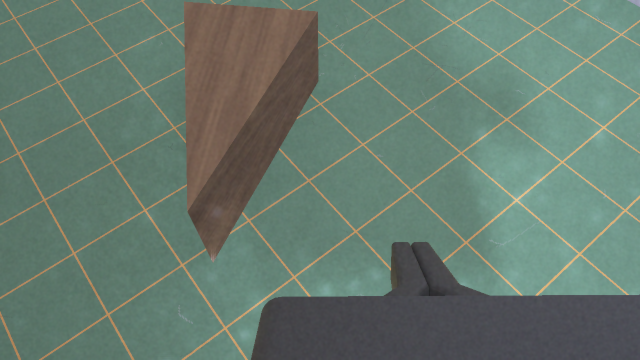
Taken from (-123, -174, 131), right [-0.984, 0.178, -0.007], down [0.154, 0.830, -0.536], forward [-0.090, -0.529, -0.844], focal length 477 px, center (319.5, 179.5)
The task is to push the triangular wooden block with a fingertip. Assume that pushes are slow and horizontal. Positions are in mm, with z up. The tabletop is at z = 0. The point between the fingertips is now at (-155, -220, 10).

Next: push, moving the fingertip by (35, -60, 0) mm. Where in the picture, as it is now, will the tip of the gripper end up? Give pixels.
(257, 111)

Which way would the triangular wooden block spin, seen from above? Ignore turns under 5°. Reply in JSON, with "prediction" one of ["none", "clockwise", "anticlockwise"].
{"prediction": "none"}
